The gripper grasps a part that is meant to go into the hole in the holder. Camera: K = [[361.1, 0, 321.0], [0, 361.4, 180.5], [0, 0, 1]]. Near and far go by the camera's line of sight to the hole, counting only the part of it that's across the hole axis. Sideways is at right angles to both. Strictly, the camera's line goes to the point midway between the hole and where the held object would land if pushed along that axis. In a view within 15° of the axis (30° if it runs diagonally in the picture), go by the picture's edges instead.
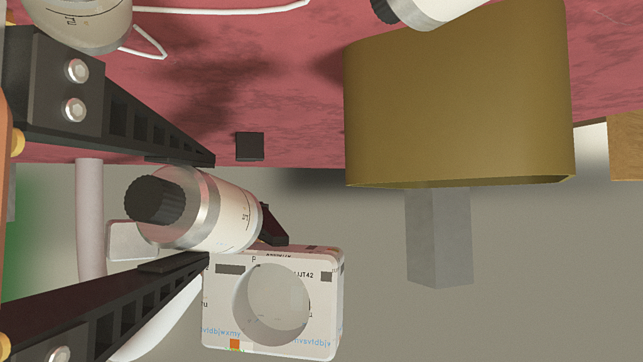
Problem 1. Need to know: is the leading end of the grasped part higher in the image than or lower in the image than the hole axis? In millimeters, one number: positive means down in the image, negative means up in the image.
-45.5

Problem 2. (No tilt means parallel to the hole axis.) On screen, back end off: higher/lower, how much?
Higher, 13.1°

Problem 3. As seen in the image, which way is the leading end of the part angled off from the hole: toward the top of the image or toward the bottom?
bottom
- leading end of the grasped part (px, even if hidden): (234, 220)
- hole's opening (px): (270, 304)
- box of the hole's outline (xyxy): [231, 263, 310, 346]
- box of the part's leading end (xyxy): [209, 192, 260, 250]
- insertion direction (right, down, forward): [0.19, 0.03, 0.98]
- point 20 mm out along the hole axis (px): (255, 318)
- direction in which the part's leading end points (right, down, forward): [0.28, 0.23, 0.93]
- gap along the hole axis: 8.2 mm
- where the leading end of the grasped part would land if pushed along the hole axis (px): (241, 219)
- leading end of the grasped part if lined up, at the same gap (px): (264, 309)
